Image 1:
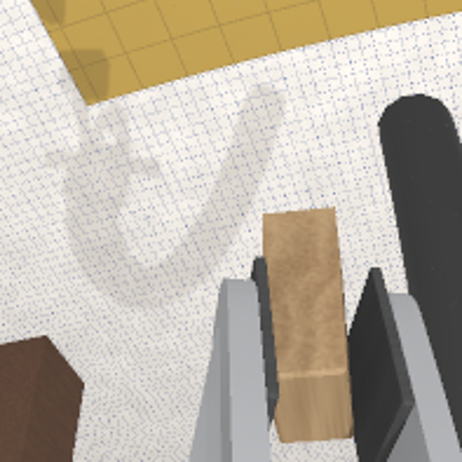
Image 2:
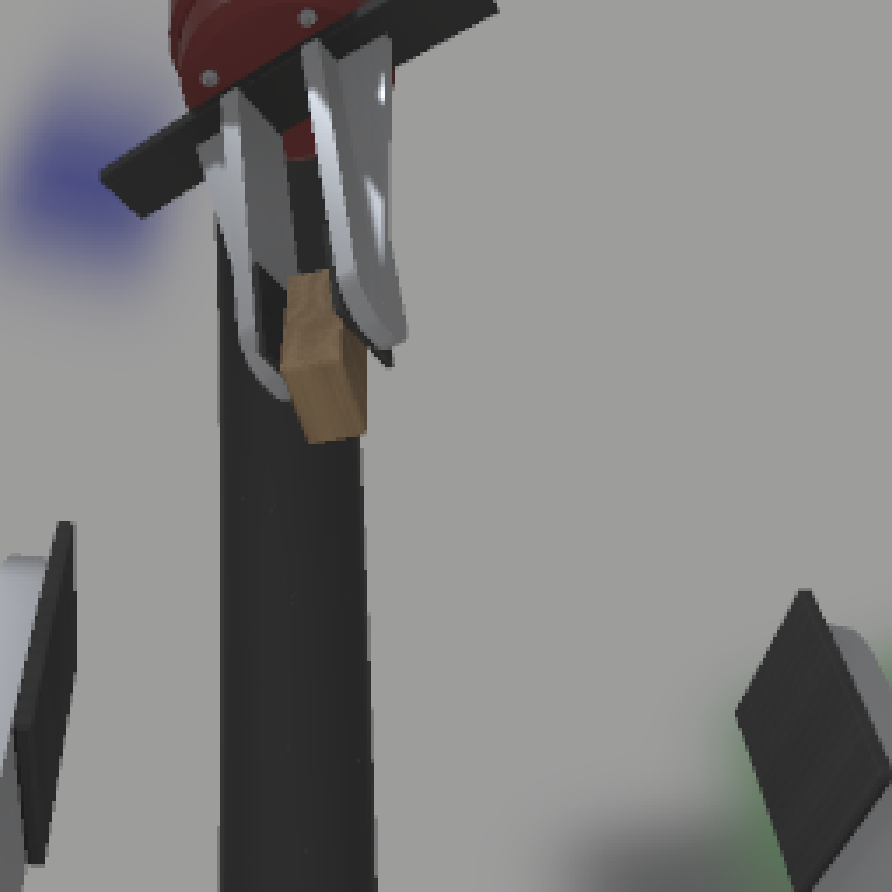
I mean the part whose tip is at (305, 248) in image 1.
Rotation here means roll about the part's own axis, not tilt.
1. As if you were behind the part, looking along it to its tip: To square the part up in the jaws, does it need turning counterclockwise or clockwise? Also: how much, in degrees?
clockwise, 18.3°
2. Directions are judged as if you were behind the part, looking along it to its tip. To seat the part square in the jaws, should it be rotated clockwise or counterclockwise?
clockwise
